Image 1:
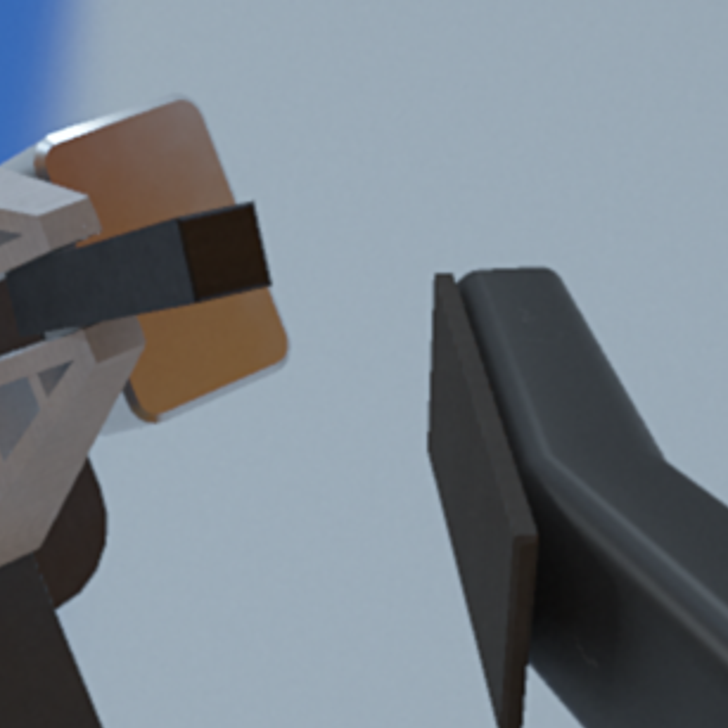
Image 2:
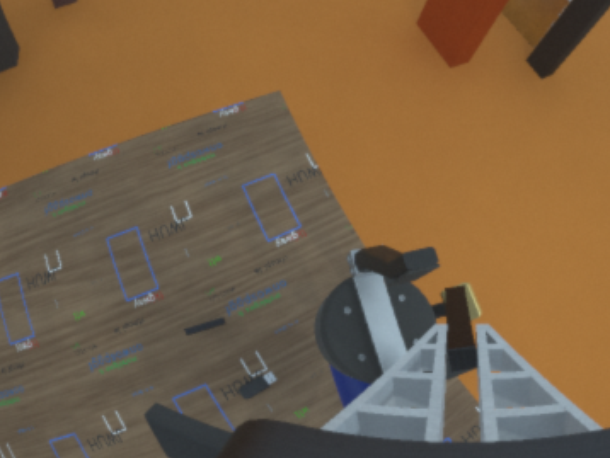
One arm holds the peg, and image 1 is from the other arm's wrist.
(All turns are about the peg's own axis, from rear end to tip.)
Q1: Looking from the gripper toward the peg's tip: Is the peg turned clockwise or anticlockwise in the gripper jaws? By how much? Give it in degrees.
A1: anticlockwise, 8°

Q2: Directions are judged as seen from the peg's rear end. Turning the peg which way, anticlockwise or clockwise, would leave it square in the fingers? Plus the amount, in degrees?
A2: clockwise, 8°

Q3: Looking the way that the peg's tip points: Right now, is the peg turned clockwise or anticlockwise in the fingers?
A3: anticlockwise
